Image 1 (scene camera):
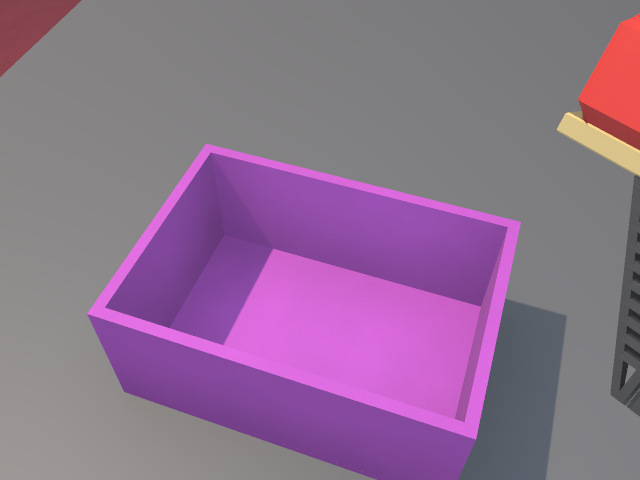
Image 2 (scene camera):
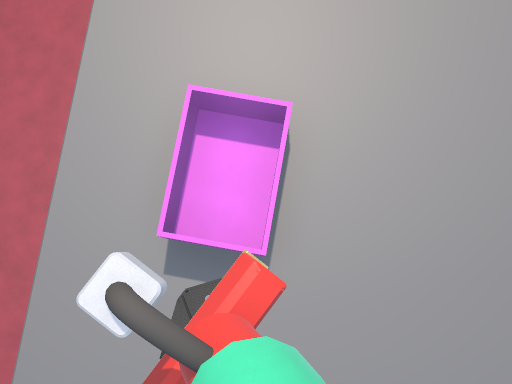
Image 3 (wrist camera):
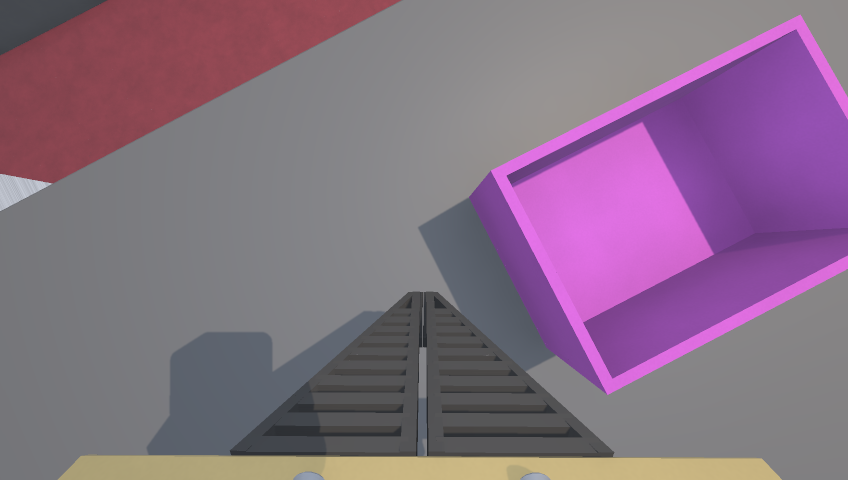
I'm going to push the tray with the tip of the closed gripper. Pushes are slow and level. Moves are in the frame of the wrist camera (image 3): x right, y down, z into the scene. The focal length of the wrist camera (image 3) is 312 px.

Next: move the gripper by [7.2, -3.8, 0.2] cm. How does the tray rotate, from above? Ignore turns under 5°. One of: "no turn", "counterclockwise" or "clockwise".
clockwise

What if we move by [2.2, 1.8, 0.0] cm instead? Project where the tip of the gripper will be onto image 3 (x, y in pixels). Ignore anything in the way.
[483, 345]
